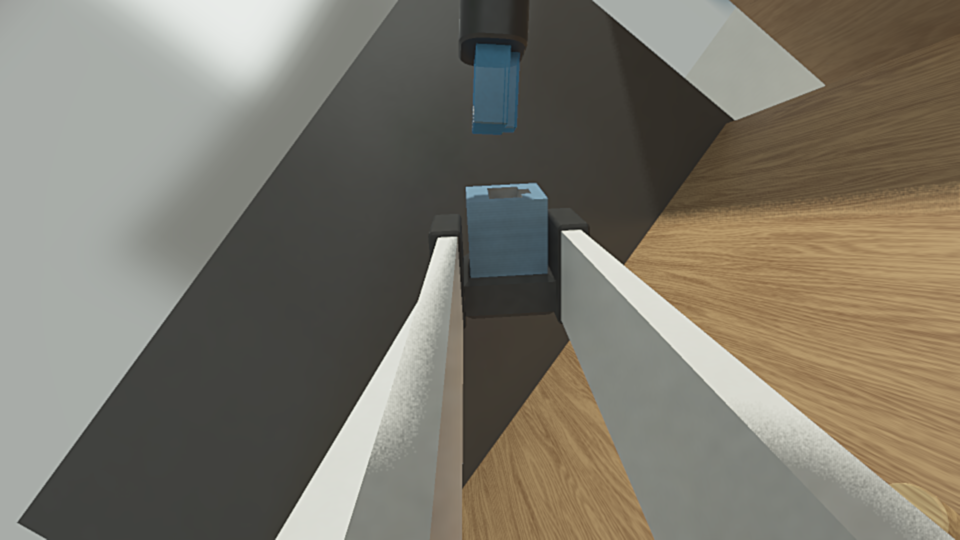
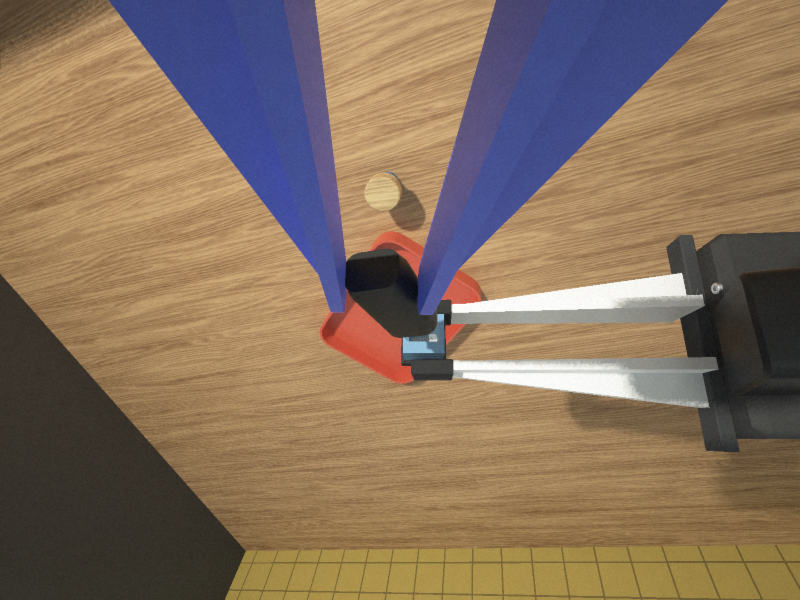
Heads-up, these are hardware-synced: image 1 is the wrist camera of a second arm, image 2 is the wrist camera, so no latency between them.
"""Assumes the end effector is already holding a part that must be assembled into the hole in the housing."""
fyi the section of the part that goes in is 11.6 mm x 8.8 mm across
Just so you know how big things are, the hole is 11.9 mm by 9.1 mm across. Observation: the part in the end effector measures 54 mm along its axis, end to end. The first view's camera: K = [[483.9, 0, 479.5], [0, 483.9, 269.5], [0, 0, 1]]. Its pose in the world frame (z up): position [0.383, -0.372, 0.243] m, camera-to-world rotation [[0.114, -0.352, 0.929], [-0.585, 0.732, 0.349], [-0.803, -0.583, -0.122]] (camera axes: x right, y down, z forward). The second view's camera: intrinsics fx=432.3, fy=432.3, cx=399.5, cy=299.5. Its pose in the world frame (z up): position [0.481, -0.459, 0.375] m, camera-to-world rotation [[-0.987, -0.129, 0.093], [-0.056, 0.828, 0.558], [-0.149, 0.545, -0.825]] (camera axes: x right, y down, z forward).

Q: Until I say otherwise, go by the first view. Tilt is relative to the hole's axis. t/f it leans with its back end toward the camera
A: false

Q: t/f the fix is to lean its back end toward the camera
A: true

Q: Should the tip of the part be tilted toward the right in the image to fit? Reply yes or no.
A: yes

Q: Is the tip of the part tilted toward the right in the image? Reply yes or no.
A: no

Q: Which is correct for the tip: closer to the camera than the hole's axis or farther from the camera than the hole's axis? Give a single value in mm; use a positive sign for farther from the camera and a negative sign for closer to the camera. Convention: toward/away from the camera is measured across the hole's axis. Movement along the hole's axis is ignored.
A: -0.1
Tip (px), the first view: x=488, y=129
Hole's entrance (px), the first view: x=503, y=192
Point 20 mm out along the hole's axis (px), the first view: x=500, y=93
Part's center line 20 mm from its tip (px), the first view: x=492, y=28
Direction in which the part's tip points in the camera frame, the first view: [-0.04, 1.00, 0.09]
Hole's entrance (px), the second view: x=423, y=333
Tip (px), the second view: x=423, y=332
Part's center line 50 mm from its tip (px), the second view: x=376, y=275
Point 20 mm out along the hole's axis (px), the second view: x=423, y=320
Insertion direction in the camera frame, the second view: [0.05, 0.30, 0.95]
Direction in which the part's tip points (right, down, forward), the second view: [0.31, 0.38, 0.87]
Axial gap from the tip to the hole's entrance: 13.2 mm
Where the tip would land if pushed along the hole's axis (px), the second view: x=423, y=339
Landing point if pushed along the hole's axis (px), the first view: x=491, y=193
